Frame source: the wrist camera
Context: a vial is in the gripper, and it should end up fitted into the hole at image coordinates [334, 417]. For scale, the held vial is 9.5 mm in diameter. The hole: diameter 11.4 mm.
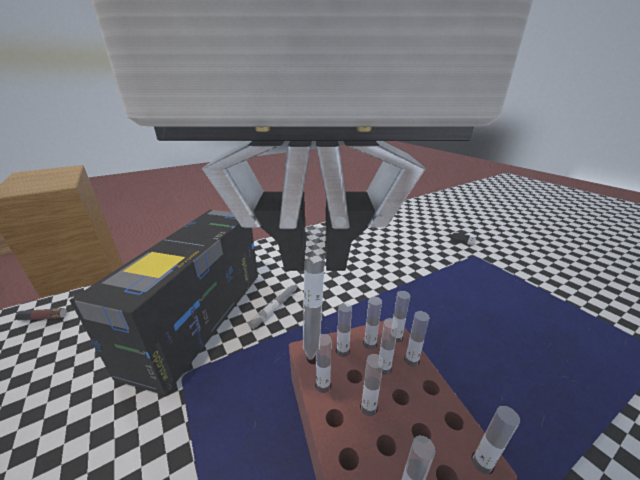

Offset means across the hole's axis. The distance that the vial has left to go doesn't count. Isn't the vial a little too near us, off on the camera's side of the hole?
No
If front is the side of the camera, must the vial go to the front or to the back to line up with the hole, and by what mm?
To the front, 8.6 mm.
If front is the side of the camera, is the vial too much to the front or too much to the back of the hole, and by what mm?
Too much to the back, 8.6 mm.
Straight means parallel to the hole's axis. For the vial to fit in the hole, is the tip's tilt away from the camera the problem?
No
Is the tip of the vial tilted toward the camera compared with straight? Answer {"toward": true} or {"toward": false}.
{"toward": true}
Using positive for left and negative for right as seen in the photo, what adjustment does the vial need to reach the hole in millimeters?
-14.6 mm
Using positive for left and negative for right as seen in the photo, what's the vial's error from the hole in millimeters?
+14.6 mm
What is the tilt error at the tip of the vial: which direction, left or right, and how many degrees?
Left, 2°
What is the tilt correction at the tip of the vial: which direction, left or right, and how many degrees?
Right, 2°
